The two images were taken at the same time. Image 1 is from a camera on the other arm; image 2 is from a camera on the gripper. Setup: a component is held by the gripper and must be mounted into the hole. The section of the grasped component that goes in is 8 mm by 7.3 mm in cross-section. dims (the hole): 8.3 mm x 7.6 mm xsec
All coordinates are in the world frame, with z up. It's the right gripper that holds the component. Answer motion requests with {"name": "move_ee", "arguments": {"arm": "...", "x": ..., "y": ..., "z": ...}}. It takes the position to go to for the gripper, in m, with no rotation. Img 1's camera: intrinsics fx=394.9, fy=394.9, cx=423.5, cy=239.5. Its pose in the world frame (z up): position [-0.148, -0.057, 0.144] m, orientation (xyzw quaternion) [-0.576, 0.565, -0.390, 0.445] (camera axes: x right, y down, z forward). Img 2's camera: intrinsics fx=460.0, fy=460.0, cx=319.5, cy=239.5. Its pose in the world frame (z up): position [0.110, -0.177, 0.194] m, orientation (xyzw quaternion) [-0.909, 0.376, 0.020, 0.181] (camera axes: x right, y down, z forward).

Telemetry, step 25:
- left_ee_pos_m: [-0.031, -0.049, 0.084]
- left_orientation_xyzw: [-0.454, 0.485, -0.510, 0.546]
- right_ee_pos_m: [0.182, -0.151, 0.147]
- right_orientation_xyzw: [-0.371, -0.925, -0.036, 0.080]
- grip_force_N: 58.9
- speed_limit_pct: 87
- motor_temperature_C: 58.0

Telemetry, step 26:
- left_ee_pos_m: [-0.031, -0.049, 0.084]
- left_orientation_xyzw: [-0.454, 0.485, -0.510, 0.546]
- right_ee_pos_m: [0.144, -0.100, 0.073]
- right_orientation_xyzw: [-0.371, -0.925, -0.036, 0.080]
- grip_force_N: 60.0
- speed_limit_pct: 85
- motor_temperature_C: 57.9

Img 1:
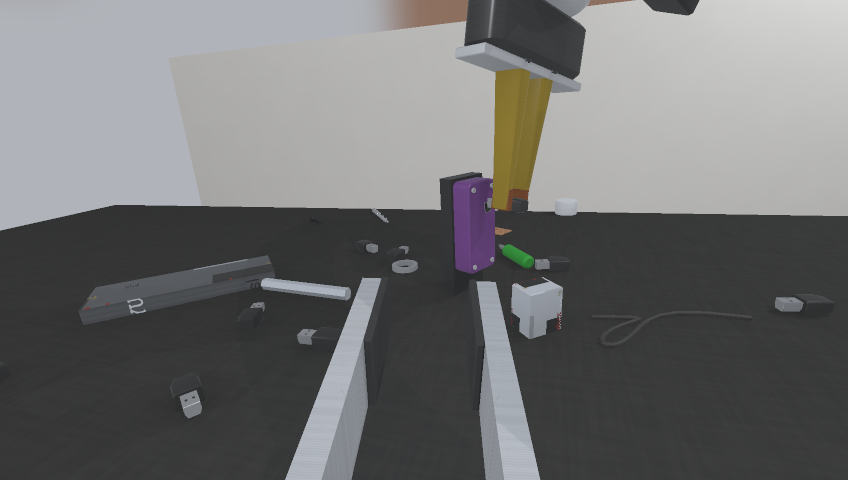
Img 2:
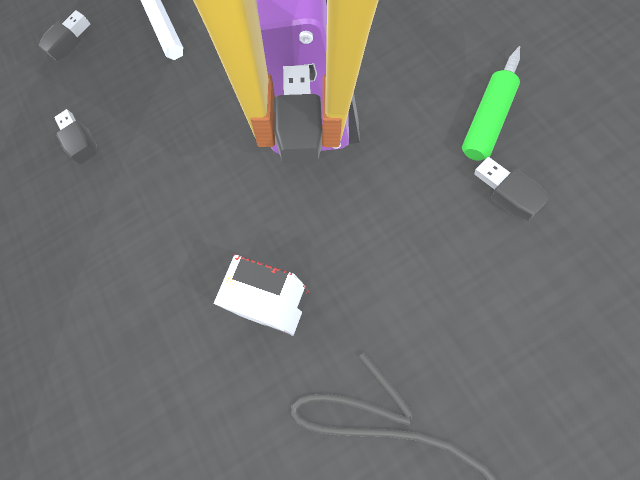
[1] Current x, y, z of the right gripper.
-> [0.144, -0.100, 0.073]
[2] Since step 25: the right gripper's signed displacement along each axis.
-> [-0.038, 0.051, -0.074]
